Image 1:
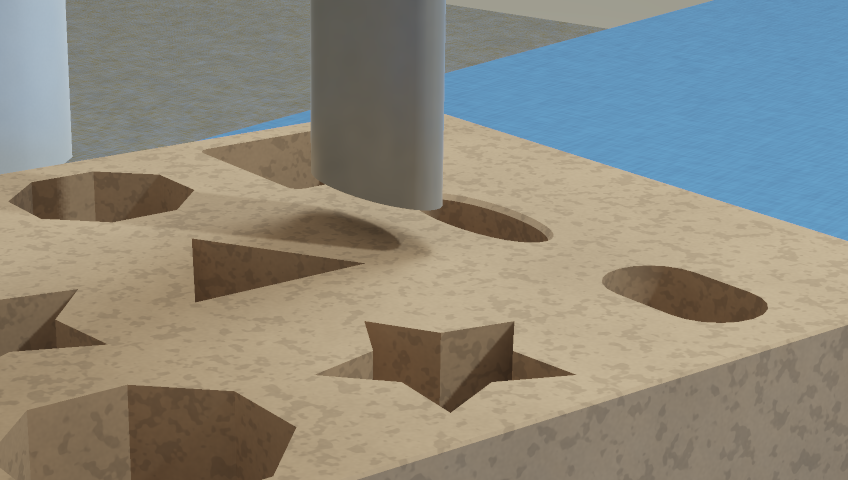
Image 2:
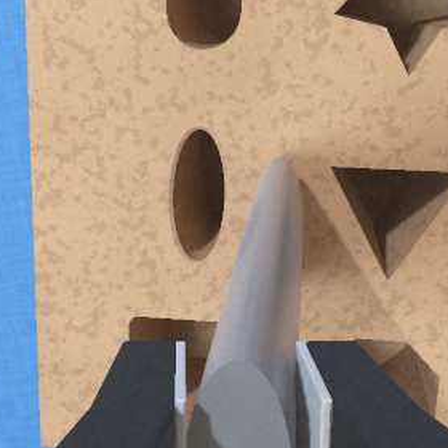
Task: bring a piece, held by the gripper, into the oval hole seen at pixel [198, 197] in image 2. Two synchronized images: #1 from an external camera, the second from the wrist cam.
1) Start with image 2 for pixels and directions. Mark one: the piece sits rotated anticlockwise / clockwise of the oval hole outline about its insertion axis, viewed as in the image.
anticlockwise

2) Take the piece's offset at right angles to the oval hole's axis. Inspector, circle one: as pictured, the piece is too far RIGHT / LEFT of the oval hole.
Right

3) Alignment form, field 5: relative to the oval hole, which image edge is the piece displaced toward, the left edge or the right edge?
Right edge

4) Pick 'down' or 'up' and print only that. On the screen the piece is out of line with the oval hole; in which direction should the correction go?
up

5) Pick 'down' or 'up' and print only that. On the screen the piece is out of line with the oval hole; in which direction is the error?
down
